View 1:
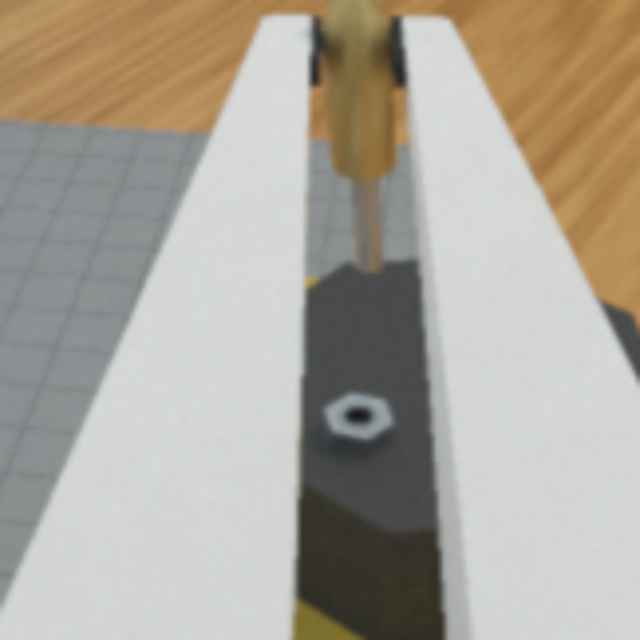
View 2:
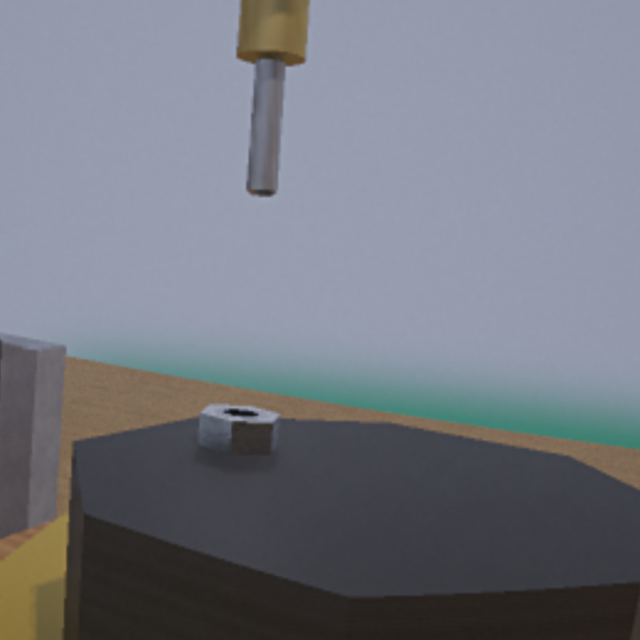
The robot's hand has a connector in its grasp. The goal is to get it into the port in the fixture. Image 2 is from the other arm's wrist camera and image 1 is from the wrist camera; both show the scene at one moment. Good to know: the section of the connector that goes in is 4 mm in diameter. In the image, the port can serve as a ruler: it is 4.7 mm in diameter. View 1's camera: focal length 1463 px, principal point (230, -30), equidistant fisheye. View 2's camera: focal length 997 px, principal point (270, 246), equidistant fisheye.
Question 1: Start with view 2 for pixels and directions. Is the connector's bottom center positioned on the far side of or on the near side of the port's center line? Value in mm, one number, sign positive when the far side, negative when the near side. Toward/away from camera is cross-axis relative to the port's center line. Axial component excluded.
-1
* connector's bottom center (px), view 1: (370, 268)
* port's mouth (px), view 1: (359, 415)
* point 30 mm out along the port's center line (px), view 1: (365, 259)
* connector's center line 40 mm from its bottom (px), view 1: (355, 21)
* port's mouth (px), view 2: (240, 413)
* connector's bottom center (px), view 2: (261, 195)
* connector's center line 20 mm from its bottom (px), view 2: (272, 43)
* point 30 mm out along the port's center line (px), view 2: (262, 183)
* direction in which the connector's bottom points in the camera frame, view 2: [-0.07, 1.00, -0.04]
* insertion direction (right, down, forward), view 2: [-0.09, 0.99, 0.03]
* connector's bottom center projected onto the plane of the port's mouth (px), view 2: (240, 414)
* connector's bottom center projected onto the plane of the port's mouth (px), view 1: (364, 416)
